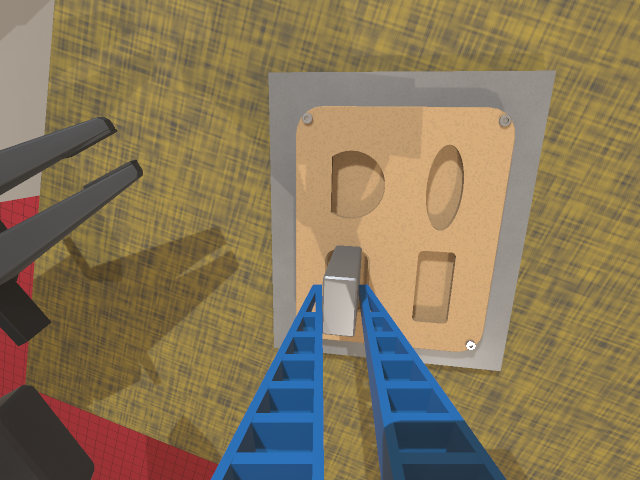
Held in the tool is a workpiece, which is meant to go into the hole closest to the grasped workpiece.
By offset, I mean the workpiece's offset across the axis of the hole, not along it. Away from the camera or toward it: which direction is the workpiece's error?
Toward the camera.
